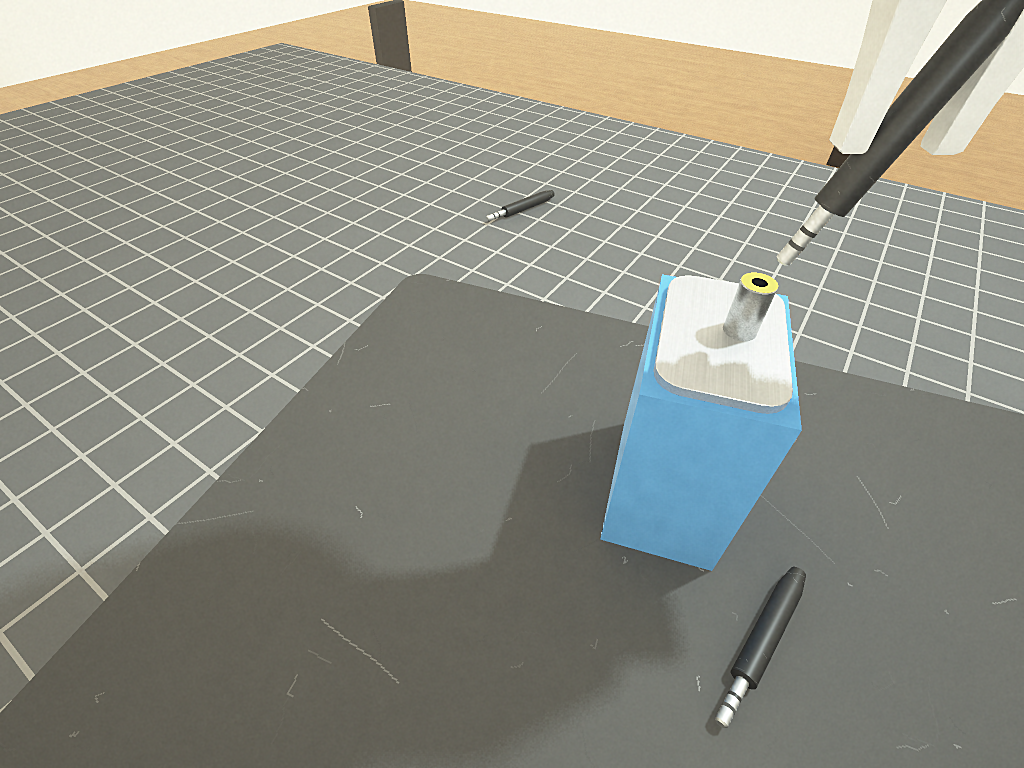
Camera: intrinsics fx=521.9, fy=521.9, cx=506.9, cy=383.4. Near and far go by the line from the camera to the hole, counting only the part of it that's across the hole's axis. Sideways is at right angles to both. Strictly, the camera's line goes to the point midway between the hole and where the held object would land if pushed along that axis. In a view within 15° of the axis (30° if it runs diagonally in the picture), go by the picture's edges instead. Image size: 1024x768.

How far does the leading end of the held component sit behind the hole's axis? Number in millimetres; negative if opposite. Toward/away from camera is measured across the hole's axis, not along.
-3.9
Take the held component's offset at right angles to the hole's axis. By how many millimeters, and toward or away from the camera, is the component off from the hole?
3.9 mm toward the camera.
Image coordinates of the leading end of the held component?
(781, 262)
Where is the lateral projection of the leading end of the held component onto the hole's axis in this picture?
(772, 250)
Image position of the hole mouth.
(759, 282)
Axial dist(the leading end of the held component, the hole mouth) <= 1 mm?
No
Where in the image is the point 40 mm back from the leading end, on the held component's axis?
(945, 73)
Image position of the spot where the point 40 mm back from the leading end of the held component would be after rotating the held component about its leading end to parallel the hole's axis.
(872, 56)
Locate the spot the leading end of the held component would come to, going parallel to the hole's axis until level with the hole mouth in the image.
(767, 294)
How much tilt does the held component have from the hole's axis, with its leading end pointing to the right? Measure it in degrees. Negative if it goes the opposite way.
-17
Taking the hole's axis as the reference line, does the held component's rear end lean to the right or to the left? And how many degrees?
Right, 17°
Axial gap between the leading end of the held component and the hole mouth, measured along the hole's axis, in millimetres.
8.7 mm
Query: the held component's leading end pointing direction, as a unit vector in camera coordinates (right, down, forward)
[-0.34, 0.65, 0.67]
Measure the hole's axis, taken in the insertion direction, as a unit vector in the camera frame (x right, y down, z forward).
[0.00, 0.70, 0.71]
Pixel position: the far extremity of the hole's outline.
(761, 278)
